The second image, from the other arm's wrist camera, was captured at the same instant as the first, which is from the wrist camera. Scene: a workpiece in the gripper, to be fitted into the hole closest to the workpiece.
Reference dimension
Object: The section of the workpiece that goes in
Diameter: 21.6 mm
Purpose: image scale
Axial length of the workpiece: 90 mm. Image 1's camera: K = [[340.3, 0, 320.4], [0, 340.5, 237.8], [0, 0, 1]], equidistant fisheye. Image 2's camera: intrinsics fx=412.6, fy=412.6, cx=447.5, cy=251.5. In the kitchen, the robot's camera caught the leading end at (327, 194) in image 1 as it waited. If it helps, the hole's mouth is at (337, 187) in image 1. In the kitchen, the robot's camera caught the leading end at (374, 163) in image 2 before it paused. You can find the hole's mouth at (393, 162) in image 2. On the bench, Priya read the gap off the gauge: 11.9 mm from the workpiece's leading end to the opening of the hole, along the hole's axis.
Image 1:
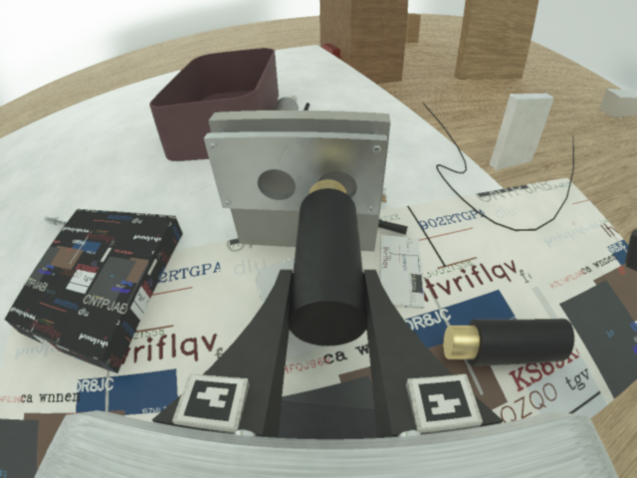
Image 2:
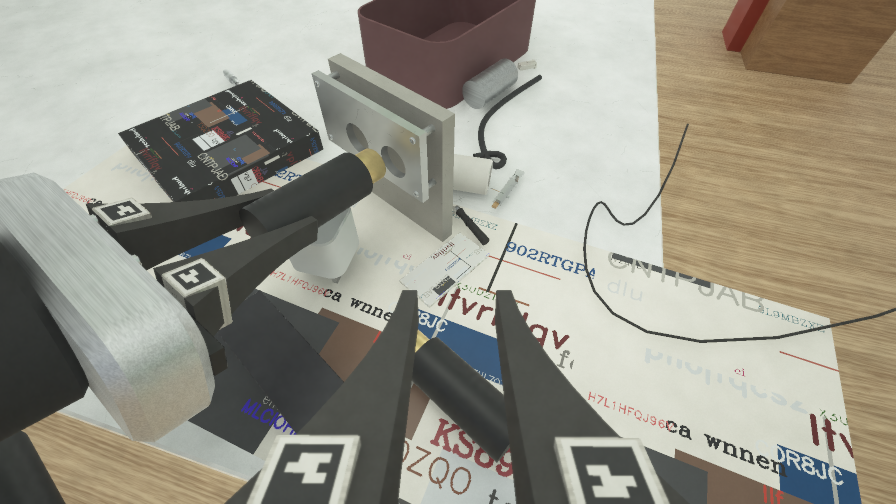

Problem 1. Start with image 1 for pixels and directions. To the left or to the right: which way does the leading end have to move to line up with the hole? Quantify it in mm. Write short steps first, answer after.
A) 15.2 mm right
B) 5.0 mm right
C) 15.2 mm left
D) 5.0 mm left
Leading end at (327, 194), hole at (337, 187)
Gap along the axis ≈ 11.9 mm
Pushed straight in, it lands at (329, 182)
Its miss has a component of 8.2 px to the left
Scale that way ≈ 1.65 px/mm
Offset = 8.2 / 1.65 = 5.0 mm
Answer: B
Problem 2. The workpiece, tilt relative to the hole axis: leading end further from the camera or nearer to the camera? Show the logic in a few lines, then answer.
If it were straight, the workpiece would be seen about 40° from end-on
It's seen about 33° from end-on
Its tail end leans 40 - 33 = 7° nearer to the camera, so its leading end points further from the camera
Answer: further
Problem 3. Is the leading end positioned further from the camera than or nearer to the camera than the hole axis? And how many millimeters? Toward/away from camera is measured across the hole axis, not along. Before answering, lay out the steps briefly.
Image 1: leading end at (327, 194), hole at (337, 187)
Image 2: leading end at (374, 163), hole at (393, 162)
Let g be the gap along the axis, d the offset away from image 1's camera, and s the offset to the right in image 1
s ≈ -5.0 mm
In image 1 it looks 4.6 mm out along the axis: 0.62 g + 0.78 d + 0.02 s = 4.6
In image 2 it looks 10.7 mm out along the axis: 0.88 g + 0.37 d - 0.31 s = 10.7
Solving: g = 11.8 mm, d = -3.4 mm
Answer: 3.4 mm nearer
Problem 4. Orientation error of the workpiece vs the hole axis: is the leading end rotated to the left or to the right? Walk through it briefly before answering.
Leading end at (327, 194)
50 mm back along its center line: (328, 254)
If it were straight, that would be at (319, 262)
The difference has a component of 7.3 px to the right
At about 2.14 px/mm, that's 7.3 / 2.14 = 3.4 mm
Its tail end leans asin(3.4 / 50) = 4° that way, so its leading end points to the left
Answer: left
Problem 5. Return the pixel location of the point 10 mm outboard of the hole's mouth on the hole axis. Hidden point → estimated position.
(336, 197)
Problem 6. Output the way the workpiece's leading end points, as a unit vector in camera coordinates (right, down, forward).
[0.02, -0.65, 0.76]
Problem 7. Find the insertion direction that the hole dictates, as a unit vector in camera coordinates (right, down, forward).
[0.09, -0.73, 0.68]
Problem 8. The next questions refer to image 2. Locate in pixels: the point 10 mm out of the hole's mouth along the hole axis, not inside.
(382, 169)
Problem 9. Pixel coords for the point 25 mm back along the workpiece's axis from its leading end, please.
(346, 179)
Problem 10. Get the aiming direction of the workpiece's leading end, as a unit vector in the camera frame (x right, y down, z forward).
[0.61, -0.55, 0.57]
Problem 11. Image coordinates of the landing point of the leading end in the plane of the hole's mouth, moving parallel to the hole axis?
(387, 154)
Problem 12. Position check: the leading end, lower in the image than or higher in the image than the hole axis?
higher
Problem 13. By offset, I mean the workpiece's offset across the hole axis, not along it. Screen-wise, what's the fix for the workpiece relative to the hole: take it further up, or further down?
Take it further down on the screen.
